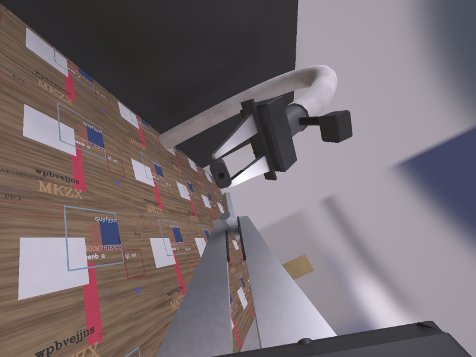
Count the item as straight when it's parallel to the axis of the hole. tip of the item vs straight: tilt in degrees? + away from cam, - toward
-5.5°
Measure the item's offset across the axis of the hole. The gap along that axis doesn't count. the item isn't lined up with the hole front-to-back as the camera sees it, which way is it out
forward, toward the camera
